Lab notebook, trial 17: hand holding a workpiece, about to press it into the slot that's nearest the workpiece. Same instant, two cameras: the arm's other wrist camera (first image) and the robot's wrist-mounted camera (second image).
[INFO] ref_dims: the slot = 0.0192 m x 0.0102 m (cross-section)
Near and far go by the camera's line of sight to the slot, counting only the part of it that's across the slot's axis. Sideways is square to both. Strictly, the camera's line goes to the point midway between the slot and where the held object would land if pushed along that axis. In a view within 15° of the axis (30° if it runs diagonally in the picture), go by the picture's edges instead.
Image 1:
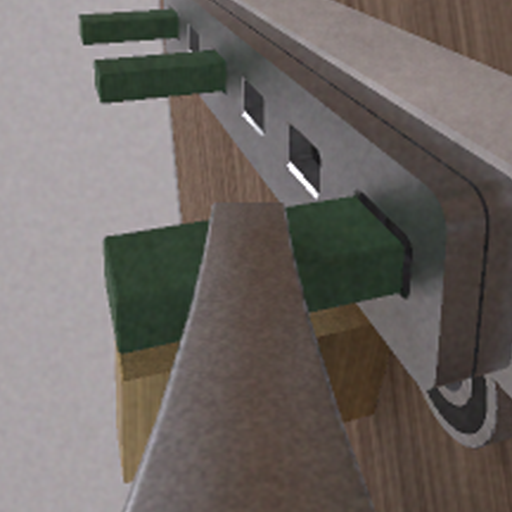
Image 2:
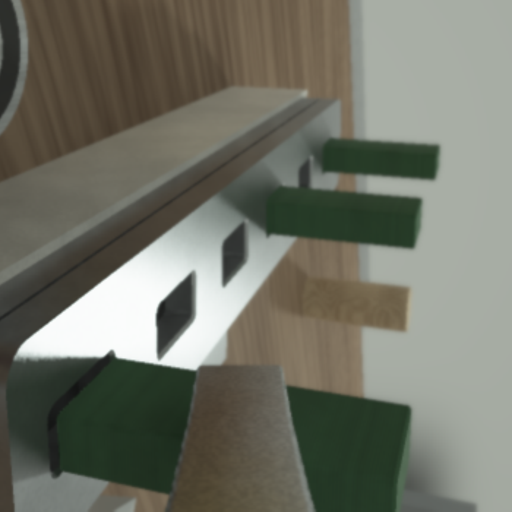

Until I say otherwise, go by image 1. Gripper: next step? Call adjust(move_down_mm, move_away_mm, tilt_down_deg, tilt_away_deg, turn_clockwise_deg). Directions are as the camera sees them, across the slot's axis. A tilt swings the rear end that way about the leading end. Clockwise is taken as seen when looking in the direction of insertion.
adjust(0.0, 0.0, 0, 0, 0)

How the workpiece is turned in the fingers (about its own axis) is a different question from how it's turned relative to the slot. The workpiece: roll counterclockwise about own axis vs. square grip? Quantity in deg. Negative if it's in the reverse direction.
0

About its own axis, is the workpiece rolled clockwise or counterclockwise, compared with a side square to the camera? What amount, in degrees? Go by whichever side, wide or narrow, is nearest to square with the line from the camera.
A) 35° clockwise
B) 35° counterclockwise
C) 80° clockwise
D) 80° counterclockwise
A
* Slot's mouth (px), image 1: x=379, y=240
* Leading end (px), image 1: x=377, y=241
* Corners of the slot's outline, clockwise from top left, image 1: x=355, y=190, x=410, y=243, x=406, y=298, x=353, y=238
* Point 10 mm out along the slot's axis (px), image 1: x=328, y=250
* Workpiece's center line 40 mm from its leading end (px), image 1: x=152, y=283
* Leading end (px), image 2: x=88, y=410
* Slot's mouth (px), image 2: x=85, y=409
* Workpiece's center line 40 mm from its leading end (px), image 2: x=353, y=460
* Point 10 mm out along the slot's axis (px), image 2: x=146, y=421
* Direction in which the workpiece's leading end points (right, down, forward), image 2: [-0.95, -0.07, 0.30]
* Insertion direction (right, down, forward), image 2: [-0.95, -0.07, 0.30]
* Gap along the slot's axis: 0.5 mm
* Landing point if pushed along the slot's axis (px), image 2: x=85, y=409
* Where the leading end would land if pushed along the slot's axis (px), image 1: x=379, y=240

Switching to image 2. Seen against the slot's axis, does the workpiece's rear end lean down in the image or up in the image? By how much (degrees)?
0°
